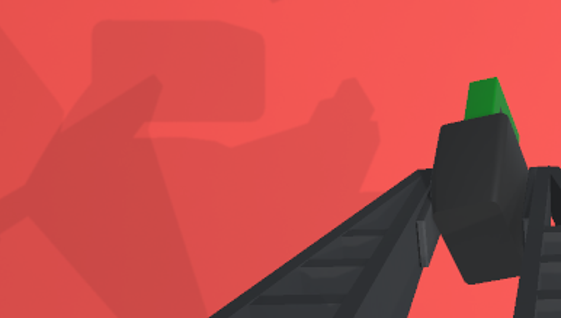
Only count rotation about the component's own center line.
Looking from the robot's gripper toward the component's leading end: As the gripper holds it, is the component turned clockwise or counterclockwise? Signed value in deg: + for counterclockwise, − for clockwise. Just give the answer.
+13

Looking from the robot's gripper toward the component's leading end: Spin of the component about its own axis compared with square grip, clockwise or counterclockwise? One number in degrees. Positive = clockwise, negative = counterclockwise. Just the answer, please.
-13

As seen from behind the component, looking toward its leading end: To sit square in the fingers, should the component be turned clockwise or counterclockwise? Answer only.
Clockwise

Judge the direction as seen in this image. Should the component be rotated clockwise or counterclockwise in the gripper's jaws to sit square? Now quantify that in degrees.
13° clockwise
